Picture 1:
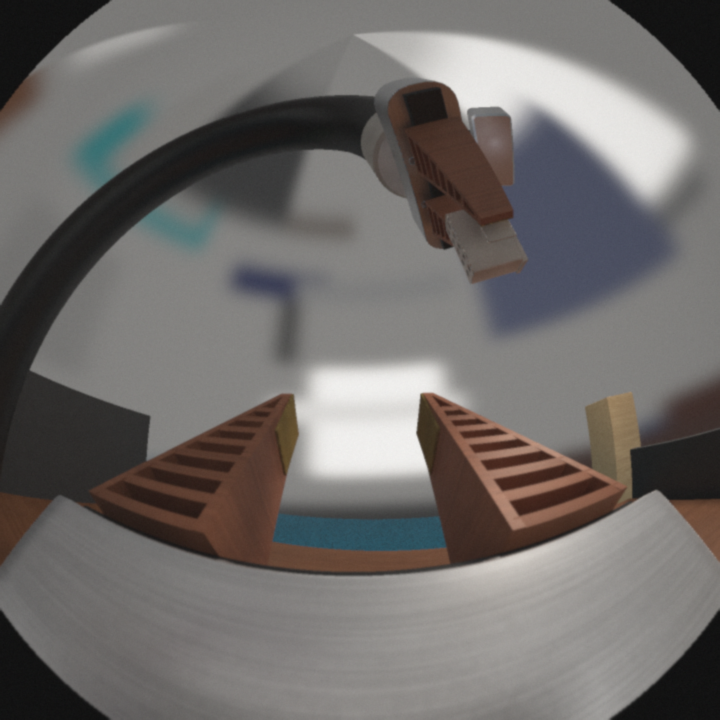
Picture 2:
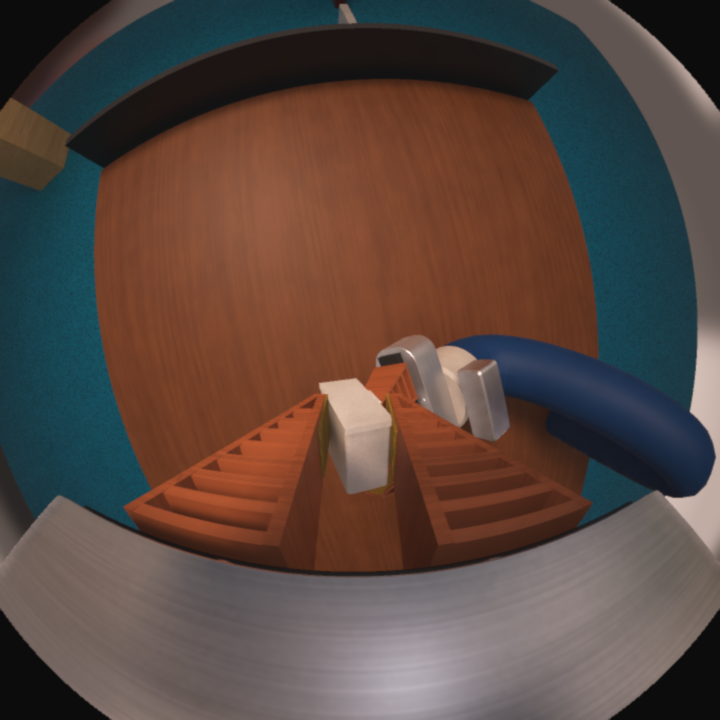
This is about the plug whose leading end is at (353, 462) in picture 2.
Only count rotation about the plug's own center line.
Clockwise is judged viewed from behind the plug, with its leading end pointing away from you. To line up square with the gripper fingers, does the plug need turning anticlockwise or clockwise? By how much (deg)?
clockwise, 19 deg
